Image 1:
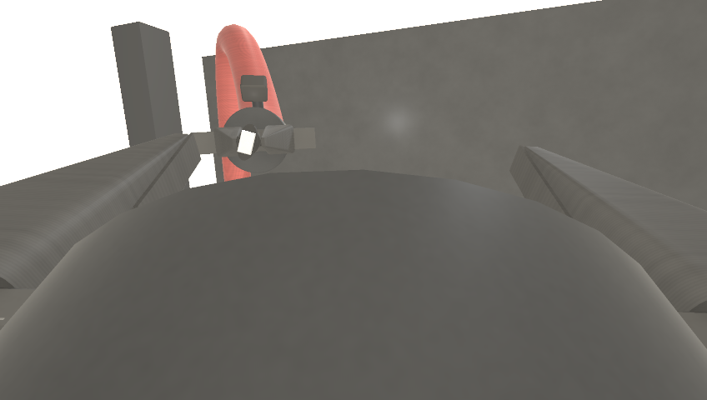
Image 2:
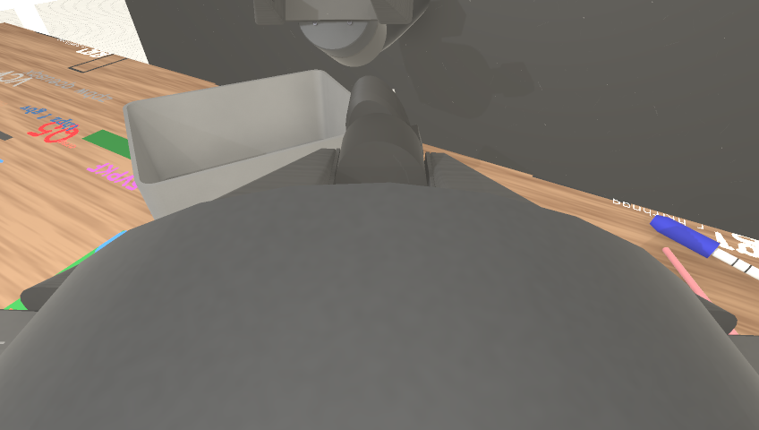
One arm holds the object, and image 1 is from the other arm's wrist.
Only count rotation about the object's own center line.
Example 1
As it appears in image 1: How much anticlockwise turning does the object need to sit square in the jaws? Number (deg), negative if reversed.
18

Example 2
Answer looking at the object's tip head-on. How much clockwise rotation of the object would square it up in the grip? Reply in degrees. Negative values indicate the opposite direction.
-18

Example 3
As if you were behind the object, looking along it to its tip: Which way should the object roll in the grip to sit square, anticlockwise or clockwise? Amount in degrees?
clockwise, 18°

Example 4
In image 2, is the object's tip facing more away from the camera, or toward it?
away

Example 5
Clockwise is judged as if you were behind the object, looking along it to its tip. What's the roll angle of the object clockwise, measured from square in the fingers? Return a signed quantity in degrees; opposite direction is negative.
-18
